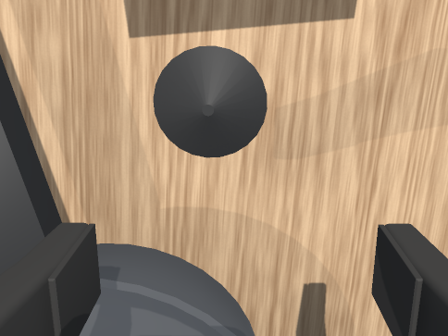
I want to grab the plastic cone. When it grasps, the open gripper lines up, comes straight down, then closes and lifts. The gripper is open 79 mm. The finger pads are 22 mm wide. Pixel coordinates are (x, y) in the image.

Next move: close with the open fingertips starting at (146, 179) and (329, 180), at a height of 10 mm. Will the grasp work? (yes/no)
no
